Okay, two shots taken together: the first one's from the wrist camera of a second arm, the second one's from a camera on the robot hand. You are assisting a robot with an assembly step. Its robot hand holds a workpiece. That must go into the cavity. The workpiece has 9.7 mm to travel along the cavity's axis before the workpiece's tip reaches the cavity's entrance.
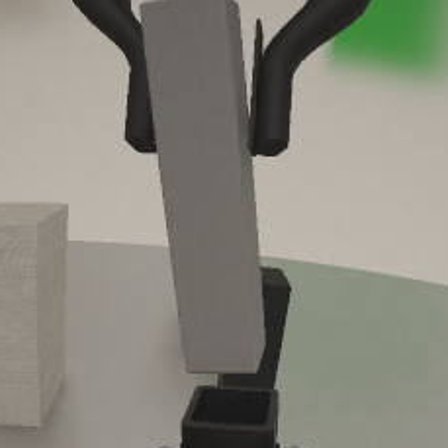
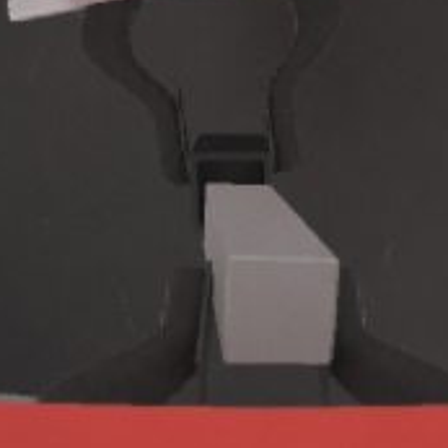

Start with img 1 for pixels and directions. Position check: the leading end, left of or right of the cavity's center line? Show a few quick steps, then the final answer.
Leading end at [227, 358], cavity at [232, 405]
Gap along the axis ≈ 9.7 mm
Pushed straight in, it lands at [227, 397]
Its miss has a component of 4.9 px left
Scale that way ≈ 4.42 px/mm
Offset = 4.9 / 4.42 = 1.1 mm
Answer: Left

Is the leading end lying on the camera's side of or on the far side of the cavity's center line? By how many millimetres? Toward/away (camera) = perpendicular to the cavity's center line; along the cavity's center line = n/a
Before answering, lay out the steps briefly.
Leading end at [227, 358], cavity at [232, 405]
Gap along the axis ≈ 9.7 mm
Pushed straight in, it lands at [227, 397]
Its miss has a component of 7.7 px away from the camera
Scale that way ≈ 2.0 px/mm
Offset = 7.7 / 2.0 = 3.8 mm
Answer: Far side, 3.8 mm

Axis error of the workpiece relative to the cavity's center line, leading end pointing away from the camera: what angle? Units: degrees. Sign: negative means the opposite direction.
3

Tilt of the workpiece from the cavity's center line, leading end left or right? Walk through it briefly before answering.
Leading end at [227, 358]
50 mm back along its center line: [204, 129]
If it were straight, that would be at [226, 128]
The difference has a component of 22.2 px left
At about 5.21 px/mm, that's 22.2 / 5.21 = 4.3 mm
Its rear end leans asin(4.3 / 50) = 5° that way, so its leading end points right
Answer: Right
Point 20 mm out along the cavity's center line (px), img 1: [232, 320]
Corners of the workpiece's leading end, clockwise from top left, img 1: [203, 345], [263, 345], [254, 374], [188, 373]
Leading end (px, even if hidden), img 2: [237, 217]
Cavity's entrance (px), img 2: [231, 193]
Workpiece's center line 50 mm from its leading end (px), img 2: [260, 267]
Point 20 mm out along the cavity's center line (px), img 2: [230, 211]
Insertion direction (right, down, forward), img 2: [-0.03, -0.31, 0.95]
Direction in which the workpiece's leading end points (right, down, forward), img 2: [-0.11, -0.24, 0.96]
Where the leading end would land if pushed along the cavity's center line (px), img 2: [237, 207]
